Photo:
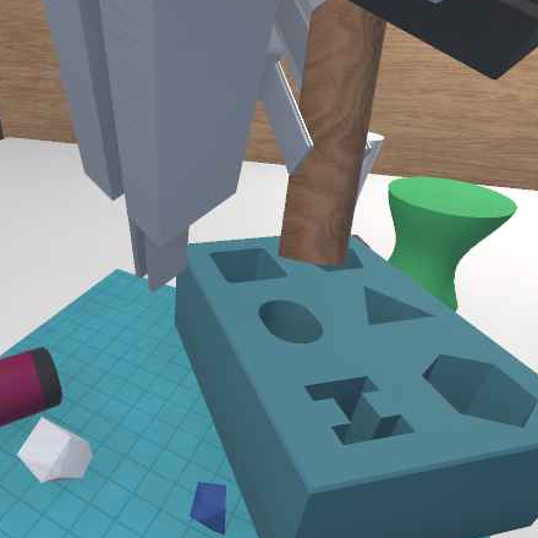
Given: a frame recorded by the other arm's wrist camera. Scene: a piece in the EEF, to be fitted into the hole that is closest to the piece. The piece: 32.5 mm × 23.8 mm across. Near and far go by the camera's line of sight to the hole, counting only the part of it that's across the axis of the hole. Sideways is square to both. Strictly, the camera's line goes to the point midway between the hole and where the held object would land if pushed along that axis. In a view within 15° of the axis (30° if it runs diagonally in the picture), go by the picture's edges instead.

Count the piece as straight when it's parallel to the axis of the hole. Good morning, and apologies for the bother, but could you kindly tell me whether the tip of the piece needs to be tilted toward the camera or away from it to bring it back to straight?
Away

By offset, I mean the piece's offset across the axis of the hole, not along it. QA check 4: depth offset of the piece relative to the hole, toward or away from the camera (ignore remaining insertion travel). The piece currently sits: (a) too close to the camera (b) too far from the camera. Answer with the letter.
a

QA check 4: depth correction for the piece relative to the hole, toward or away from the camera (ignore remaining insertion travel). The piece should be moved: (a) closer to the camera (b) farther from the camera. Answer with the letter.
b

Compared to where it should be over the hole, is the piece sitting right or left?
right

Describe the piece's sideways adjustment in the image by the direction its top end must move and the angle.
Right, 4°
